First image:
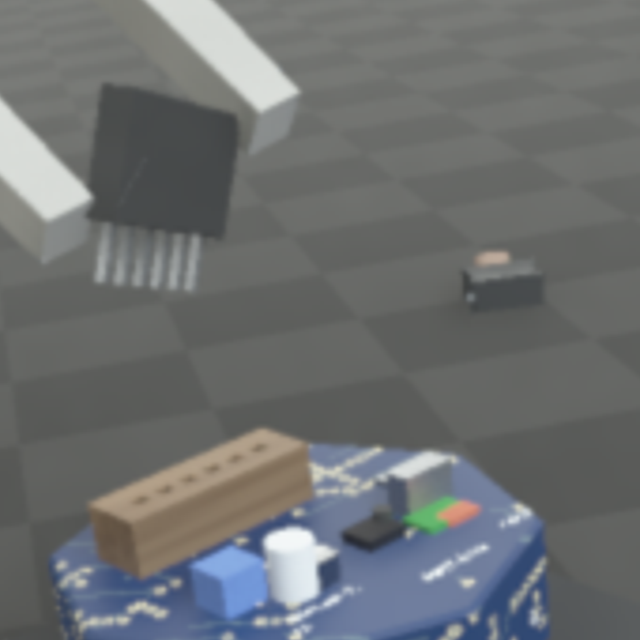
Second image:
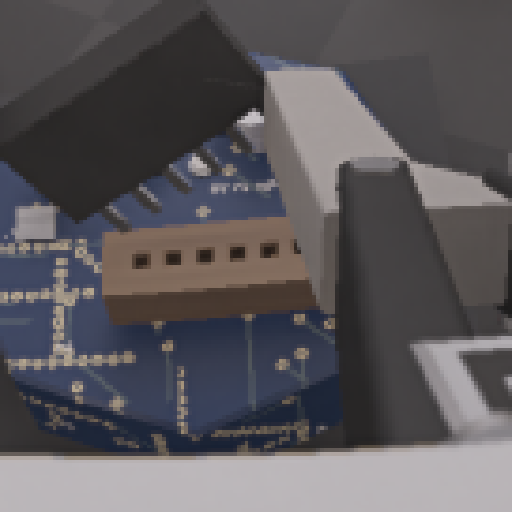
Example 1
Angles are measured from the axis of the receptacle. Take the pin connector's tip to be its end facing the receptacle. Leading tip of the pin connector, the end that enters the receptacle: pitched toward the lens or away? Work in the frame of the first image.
Toward the lens

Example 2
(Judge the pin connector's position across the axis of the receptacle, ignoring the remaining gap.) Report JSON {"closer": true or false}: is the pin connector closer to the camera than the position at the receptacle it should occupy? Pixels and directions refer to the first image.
{"closer": false}

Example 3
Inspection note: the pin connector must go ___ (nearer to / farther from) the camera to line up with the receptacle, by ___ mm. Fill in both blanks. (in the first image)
Nearer to, 5.1 mm

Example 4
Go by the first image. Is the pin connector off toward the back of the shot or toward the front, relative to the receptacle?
Toward the back

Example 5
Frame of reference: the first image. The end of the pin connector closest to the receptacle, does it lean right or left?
It leans left.

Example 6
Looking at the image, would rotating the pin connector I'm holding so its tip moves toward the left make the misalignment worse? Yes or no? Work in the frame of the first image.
Yes

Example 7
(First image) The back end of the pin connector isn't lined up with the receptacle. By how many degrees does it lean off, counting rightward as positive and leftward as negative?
+17°

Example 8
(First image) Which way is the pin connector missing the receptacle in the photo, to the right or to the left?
It's missing it to the left.

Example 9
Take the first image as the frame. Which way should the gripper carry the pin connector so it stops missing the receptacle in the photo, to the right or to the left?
It should carry it to the right.
